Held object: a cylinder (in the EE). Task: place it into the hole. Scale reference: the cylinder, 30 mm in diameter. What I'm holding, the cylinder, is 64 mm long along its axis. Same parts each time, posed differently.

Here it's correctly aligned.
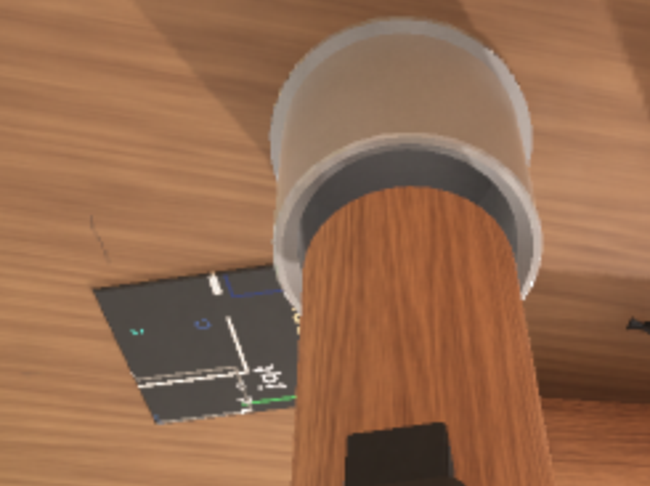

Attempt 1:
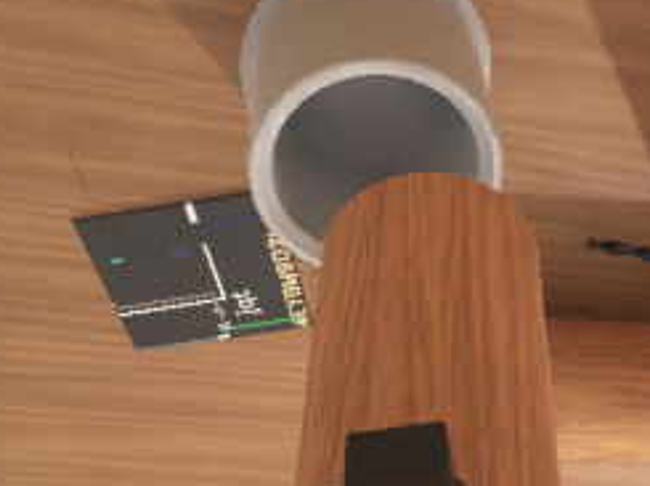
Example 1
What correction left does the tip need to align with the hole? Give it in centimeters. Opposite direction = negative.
0.62

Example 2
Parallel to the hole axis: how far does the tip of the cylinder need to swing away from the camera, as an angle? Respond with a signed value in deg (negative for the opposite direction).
-1

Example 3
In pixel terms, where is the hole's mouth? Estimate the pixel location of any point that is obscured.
(377,179)

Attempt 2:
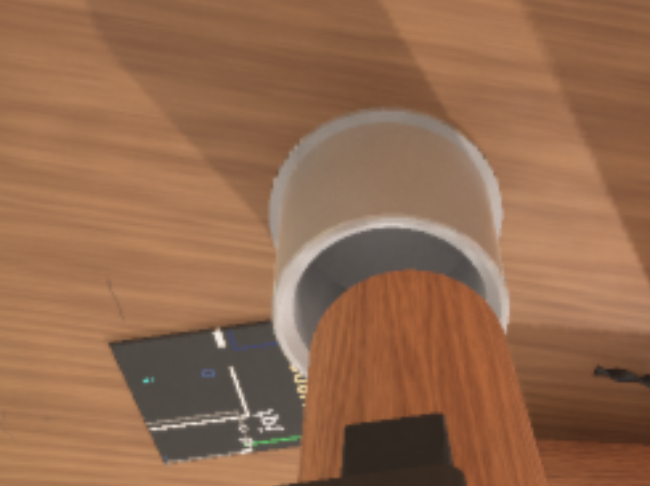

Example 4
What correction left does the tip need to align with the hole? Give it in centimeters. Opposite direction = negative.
0.24

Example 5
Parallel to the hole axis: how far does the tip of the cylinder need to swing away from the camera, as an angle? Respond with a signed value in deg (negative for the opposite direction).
-13

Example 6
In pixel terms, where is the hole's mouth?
(391,319)

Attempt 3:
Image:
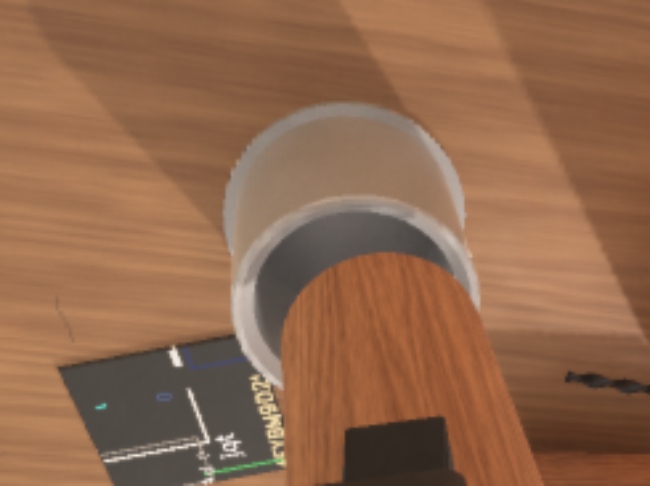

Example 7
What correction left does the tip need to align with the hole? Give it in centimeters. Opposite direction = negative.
0.31

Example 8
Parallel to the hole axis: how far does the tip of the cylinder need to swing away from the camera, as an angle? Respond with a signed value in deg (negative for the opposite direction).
-5

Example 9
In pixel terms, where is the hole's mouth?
(357,312)

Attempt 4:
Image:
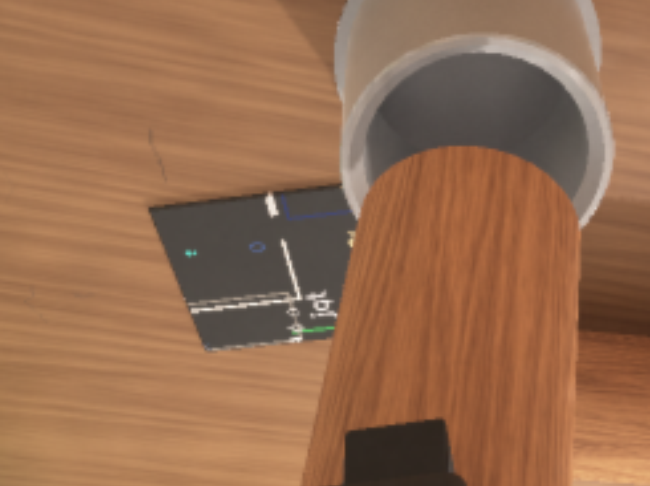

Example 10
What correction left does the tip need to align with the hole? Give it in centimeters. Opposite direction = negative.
-0.19

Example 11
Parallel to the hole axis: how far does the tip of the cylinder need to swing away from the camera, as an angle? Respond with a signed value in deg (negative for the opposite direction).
5

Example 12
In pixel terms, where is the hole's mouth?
(476,169)

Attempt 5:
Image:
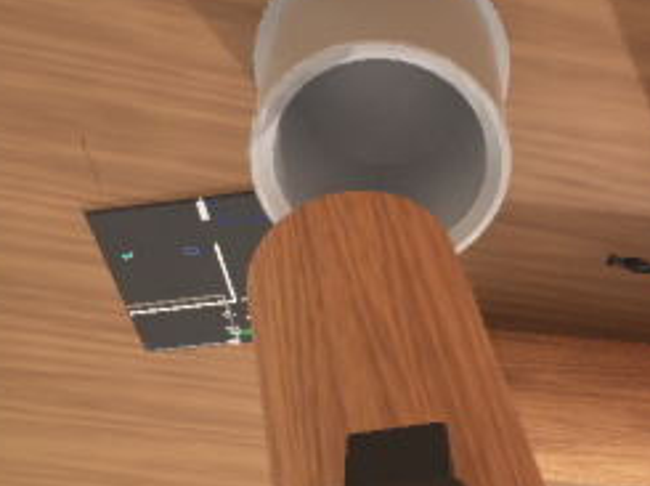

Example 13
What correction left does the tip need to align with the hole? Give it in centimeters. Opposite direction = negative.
-0.32

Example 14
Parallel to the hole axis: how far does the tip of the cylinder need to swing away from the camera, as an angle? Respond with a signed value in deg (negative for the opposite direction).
-1

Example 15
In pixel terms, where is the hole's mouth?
(380,170)

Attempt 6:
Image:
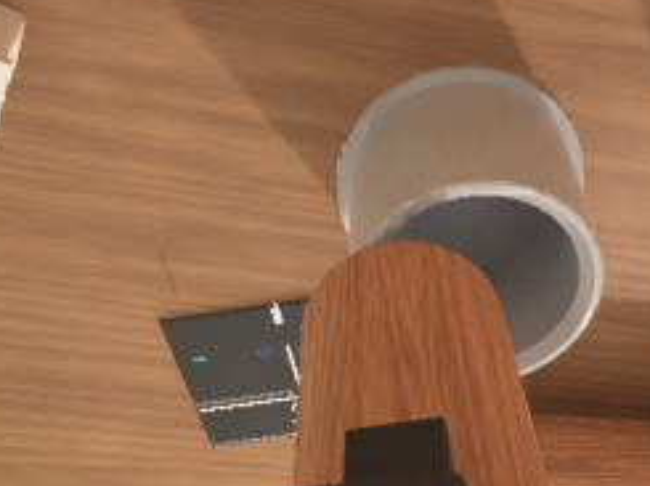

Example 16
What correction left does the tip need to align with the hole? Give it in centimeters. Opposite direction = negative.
-1.18

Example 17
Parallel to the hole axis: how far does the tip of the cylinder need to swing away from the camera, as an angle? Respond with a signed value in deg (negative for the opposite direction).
-10

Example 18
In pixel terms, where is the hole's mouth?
(477,294)

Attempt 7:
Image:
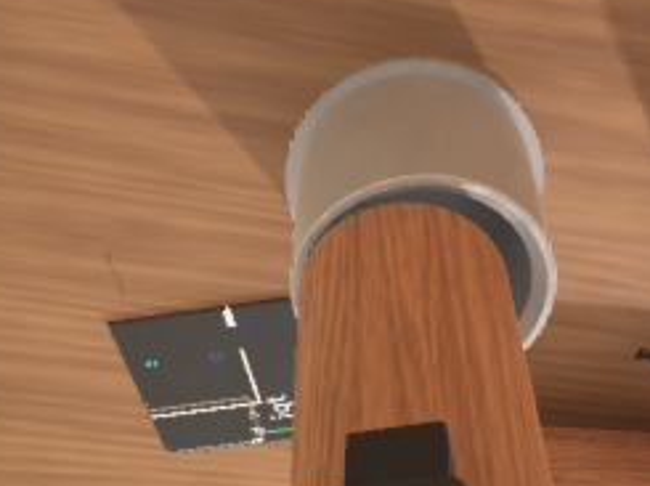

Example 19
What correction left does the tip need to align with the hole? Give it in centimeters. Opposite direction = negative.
-0.29

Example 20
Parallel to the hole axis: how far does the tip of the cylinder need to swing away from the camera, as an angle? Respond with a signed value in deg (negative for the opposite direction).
-2

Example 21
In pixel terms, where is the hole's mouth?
(424,294)
